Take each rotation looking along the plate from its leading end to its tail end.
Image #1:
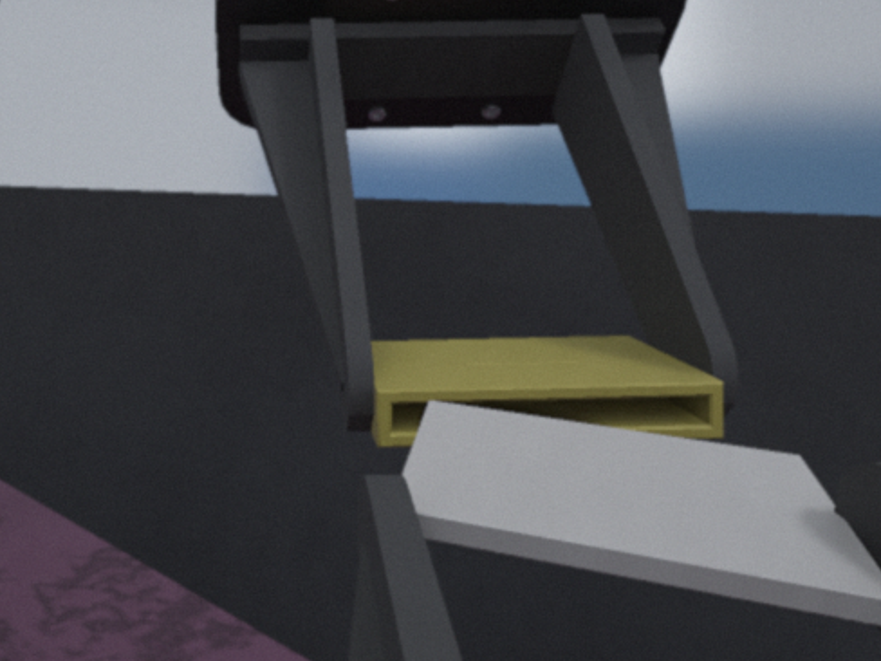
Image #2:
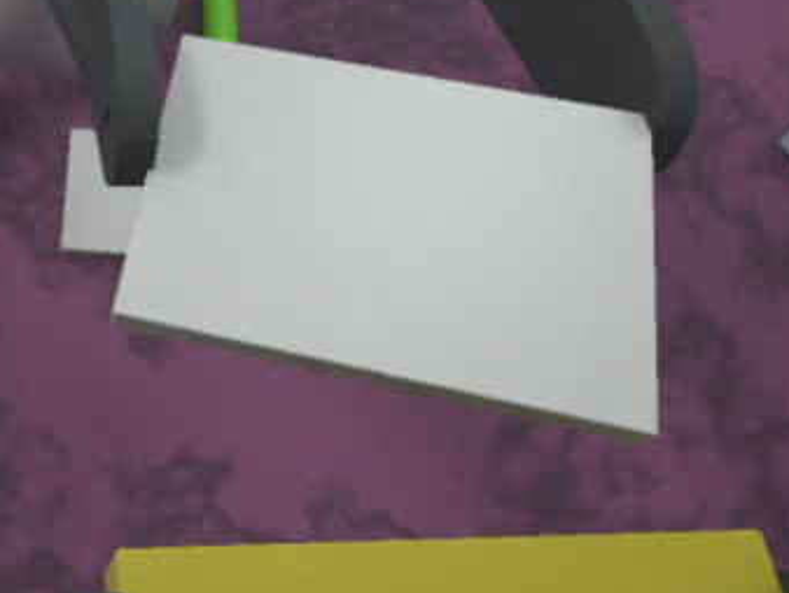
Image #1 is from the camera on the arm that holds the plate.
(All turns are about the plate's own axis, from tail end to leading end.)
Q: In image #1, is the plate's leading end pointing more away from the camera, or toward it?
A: Away
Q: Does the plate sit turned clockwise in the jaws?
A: No
